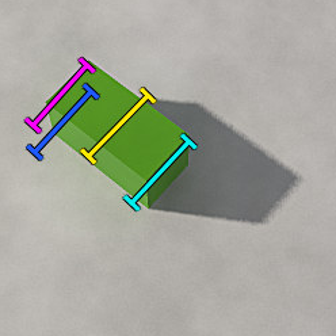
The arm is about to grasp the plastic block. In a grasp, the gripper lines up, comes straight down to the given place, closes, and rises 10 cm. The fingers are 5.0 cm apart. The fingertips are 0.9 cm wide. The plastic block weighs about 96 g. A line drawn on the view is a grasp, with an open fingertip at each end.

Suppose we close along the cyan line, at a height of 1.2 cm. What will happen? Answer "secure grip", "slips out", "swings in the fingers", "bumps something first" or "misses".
secure grip
